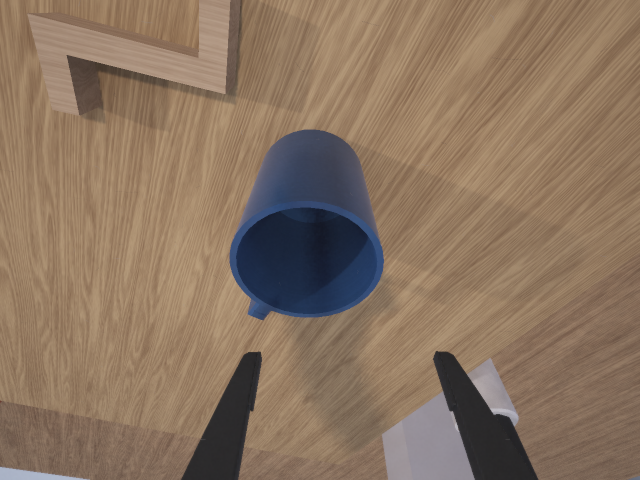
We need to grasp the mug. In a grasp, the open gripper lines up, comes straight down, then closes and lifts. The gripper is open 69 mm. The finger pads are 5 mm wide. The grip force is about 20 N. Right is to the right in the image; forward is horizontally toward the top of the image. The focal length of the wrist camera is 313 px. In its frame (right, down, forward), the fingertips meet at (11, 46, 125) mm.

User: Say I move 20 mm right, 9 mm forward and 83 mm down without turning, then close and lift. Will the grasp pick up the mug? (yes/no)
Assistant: yes

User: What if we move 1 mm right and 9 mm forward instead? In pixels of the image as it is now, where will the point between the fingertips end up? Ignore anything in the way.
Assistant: (352, 341)

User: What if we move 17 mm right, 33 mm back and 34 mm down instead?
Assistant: (370, 333)

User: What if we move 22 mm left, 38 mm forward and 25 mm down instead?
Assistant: (292, 240)

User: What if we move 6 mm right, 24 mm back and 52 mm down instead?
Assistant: (349, 299)

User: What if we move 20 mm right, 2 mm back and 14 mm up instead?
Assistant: (403, 393)

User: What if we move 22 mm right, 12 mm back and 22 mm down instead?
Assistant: (388, 329)

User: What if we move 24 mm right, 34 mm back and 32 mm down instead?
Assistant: (385, 338)

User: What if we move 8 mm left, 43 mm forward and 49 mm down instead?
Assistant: (326, 200)
